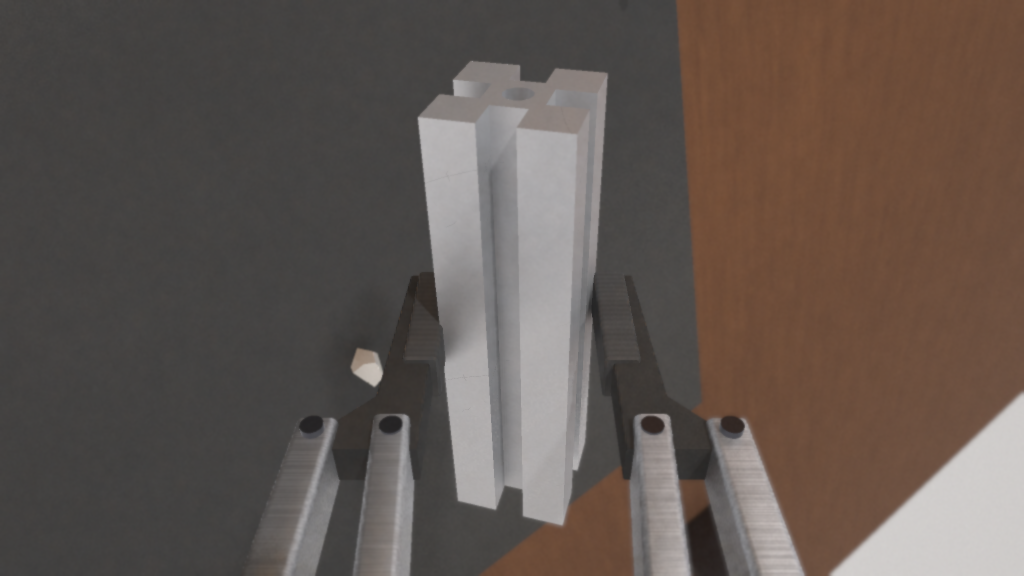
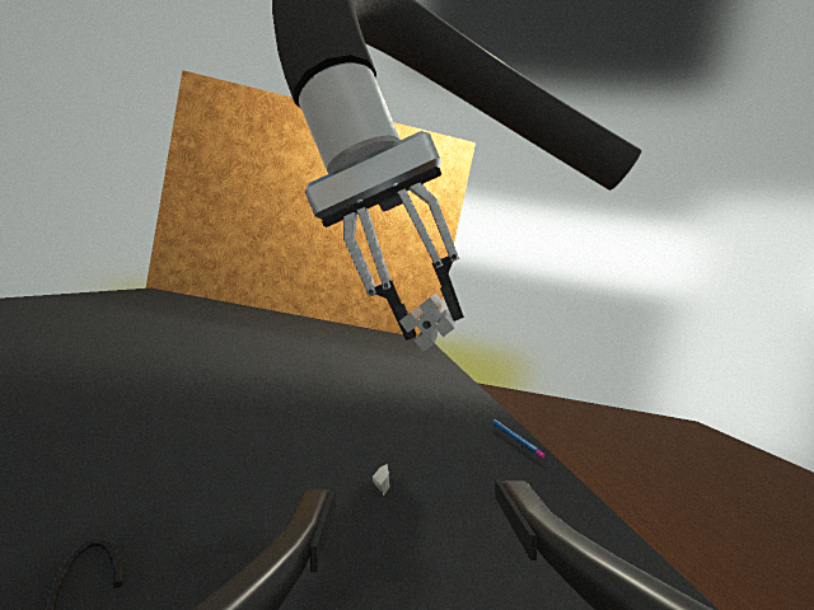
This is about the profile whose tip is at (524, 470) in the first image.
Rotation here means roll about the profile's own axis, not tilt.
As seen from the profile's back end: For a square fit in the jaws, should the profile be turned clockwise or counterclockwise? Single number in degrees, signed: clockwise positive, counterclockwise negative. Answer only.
-16
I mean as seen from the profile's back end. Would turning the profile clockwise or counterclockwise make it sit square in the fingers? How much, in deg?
counterclockwise, 16°
